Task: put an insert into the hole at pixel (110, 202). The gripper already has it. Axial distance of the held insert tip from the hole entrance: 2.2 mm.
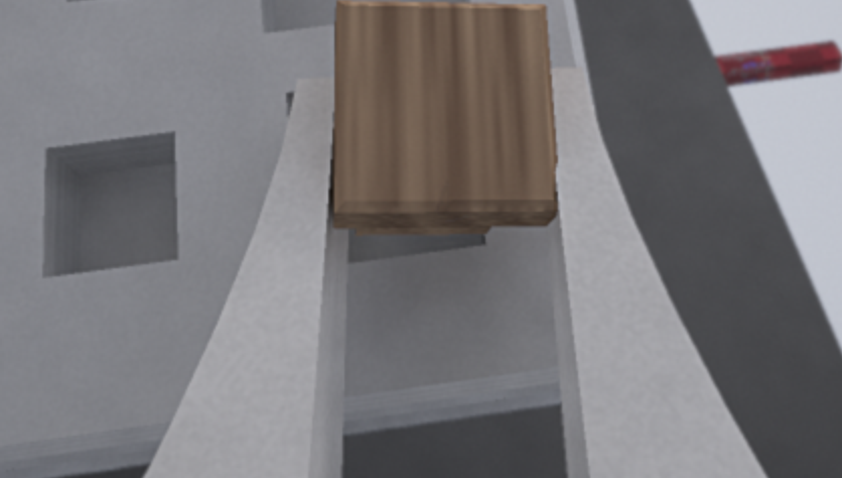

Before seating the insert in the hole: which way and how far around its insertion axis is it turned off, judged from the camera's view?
clockwise 5°
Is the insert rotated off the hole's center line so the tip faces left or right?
left
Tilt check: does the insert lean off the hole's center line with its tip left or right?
left
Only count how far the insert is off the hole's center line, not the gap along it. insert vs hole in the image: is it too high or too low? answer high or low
high
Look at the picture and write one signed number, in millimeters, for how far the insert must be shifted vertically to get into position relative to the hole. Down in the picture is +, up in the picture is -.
+3.5 mm
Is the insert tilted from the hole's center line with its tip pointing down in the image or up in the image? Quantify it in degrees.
0°
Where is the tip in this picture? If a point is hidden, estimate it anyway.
[419, 172]
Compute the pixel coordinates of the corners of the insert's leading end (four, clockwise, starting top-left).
[362, 117], [473, 118], [477, 228], [362, 229]
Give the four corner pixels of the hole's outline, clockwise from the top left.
[45, 148], [174, 131], [178, 259], [42, 278]
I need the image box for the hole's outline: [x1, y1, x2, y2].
[42, 131, 178, 278]
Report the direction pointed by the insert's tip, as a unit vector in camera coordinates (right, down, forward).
[-0.14, 0.39, 0.91]
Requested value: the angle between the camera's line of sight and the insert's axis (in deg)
16°
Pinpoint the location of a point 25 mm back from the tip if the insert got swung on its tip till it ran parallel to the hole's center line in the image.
[407, 113]
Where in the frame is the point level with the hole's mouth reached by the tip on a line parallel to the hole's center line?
[420, 176]
